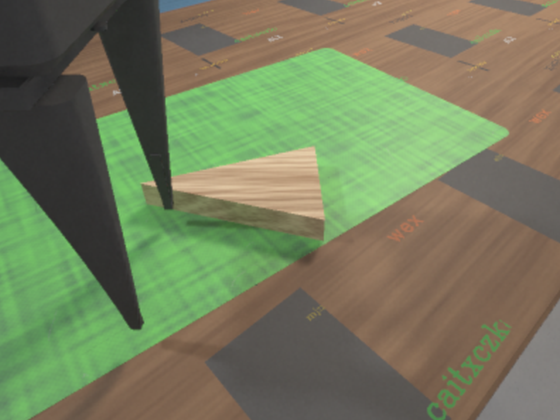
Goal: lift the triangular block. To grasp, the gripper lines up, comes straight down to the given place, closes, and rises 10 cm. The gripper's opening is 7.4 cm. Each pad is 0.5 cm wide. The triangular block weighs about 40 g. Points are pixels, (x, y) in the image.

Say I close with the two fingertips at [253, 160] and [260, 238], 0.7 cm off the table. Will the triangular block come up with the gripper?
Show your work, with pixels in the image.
Way in: clear.
The fingers overlap it by 1.0 cm from their tips.
Width at the pads: 4.7 cm
Once gripped, the pads press on it about 20° from head-on.
Weight: about 40 g
Center of mass: [260, 190], 0.3 cm horizontally from the middle of where it's gripped
The pads can hold that.
Answer: Yes
